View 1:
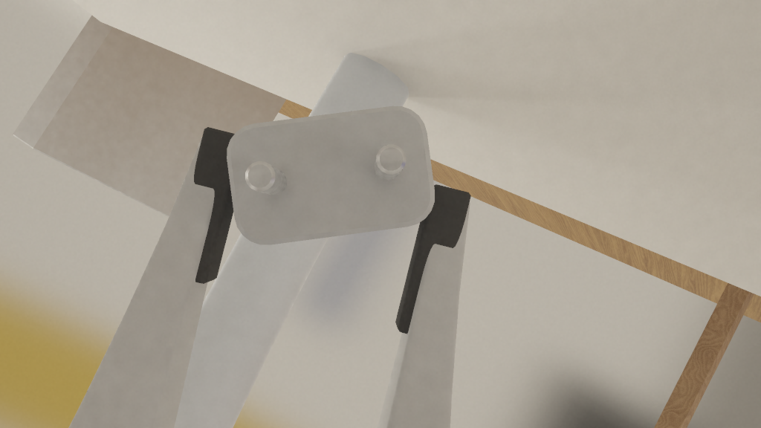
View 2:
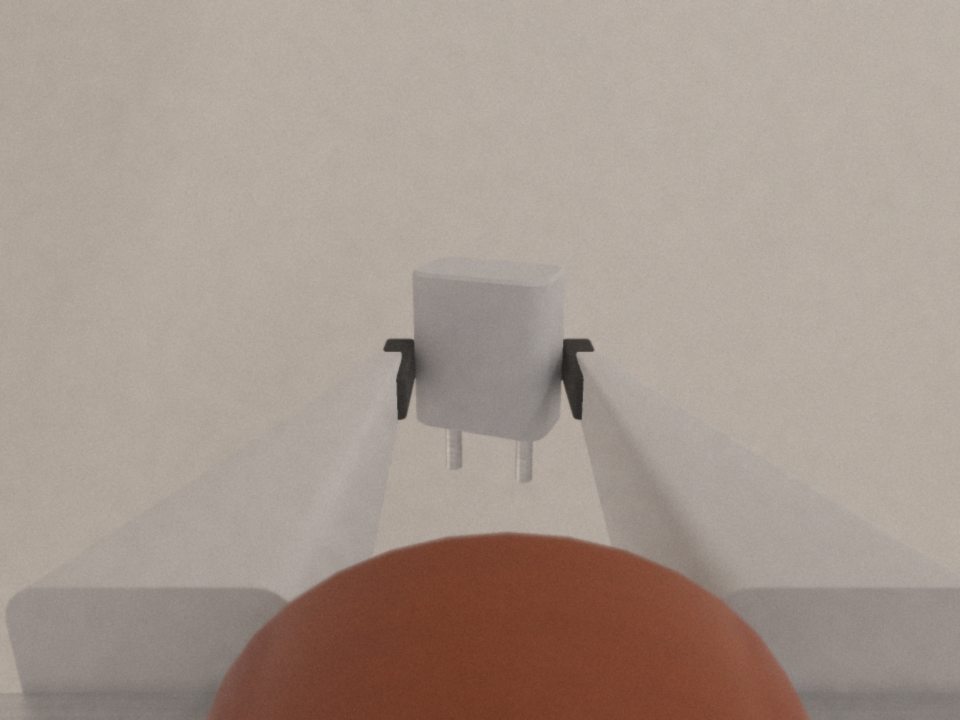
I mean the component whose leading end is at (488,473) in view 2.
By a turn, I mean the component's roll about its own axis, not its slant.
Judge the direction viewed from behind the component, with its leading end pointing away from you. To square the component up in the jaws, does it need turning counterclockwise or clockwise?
Counterclockwise
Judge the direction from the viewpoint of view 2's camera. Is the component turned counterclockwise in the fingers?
No
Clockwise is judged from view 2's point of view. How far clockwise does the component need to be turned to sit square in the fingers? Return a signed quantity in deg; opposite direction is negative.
-21
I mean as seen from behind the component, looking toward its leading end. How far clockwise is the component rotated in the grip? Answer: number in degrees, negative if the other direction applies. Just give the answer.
+21
